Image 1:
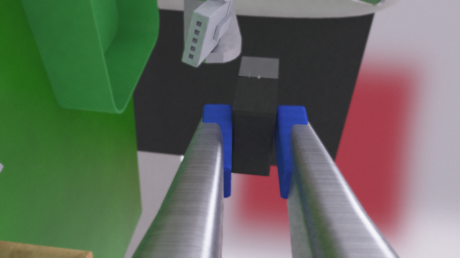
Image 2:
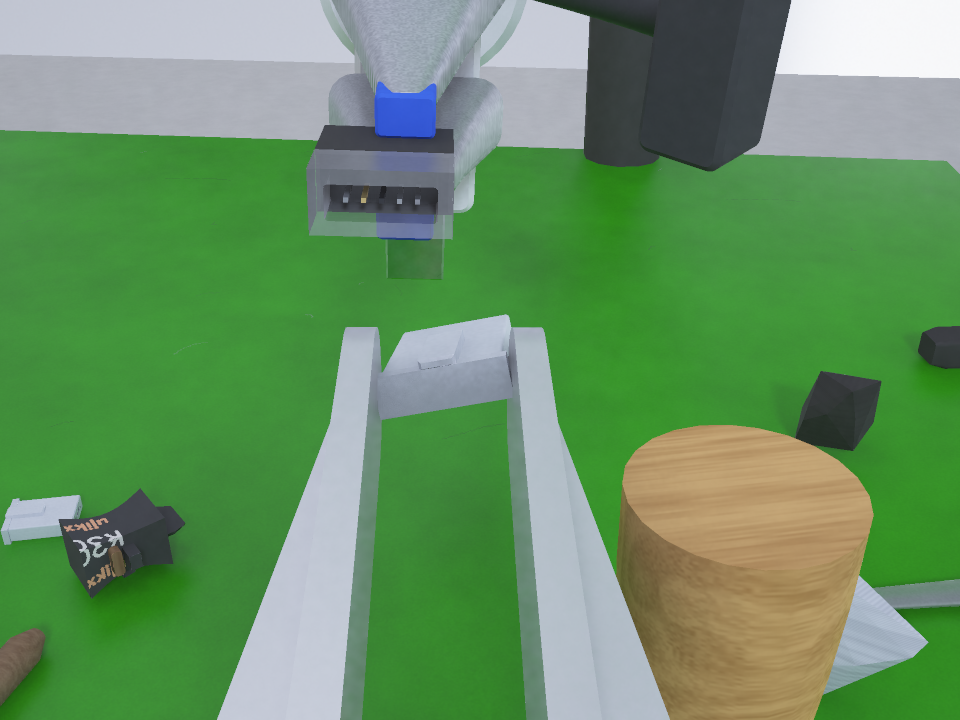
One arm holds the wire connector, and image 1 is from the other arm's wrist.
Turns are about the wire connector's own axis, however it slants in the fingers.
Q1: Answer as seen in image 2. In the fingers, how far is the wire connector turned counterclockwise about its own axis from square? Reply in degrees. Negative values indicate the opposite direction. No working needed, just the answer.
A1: +12

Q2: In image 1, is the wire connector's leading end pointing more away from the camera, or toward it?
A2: Toward

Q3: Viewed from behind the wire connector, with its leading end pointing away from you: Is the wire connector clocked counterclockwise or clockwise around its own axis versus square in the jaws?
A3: Counterclockwise

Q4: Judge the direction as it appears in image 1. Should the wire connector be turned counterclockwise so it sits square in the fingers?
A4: Yes
